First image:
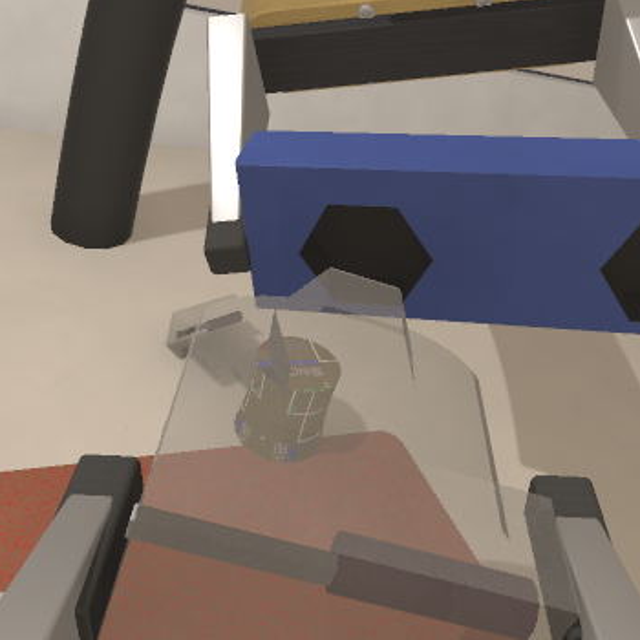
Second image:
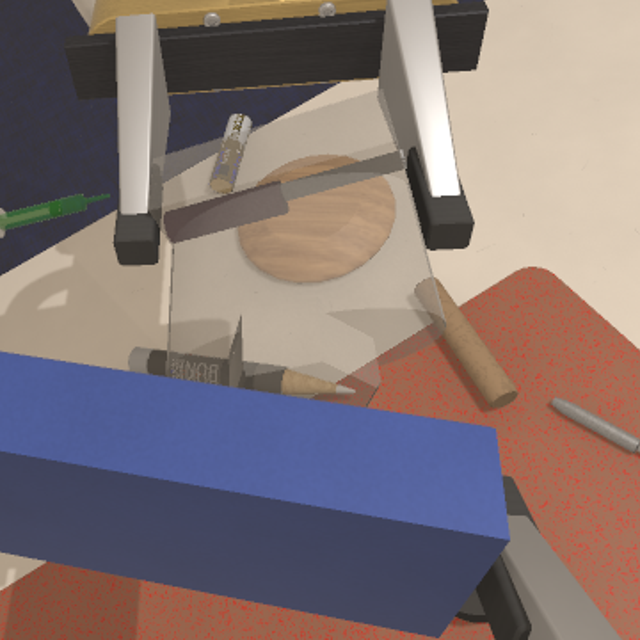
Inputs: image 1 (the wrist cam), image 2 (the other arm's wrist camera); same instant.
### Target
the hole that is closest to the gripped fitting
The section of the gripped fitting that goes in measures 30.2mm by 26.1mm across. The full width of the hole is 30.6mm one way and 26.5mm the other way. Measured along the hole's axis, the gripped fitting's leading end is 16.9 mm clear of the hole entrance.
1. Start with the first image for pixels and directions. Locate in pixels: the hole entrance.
(364, 256)

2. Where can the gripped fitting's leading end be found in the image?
(344, 324)

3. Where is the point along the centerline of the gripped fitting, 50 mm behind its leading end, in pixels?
(335, 526)

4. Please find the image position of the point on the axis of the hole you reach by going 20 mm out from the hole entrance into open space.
(349, 312)

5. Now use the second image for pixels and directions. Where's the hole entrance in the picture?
(288, 467)

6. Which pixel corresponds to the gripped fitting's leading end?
(303, 402)

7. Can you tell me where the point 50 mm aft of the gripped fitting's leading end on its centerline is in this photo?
(285, 214)

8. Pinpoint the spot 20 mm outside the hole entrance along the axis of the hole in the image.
(297, 369)

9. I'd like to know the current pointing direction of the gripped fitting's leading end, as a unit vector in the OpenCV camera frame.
[-0.03, 0.72, -0.69]

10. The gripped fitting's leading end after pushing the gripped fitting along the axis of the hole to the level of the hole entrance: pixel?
(297, 485)

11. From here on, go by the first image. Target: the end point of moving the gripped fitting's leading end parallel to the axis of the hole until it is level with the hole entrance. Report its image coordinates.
(357, 277)

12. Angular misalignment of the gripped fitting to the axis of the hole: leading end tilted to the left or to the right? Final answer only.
left

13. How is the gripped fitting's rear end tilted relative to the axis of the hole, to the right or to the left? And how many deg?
right, 8 degrees

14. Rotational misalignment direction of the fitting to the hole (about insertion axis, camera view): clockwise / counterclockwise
clockwise

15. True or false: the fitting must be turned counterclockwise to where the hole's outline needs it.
True

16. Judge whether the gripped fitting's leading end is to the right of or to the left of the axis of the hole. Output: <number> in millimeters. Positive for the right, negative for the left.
-0.4

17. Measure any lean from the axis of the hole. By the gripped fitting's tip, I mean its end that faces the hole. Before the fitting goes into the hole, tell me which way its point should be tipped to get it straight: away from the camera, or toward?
Toward

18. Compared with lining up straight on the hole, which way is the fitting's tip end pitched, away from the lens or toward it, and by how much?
Away from the lens, 4°

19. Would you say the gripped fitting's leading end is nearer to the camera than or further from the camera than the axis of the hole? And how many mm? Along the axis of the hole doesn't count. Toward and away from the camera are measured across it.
further, 6.0 mm

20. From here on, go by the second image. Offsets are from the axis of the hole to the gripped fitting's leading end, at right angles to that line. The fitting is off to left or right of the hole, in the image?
Right

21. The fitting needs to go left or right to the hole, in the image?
Left
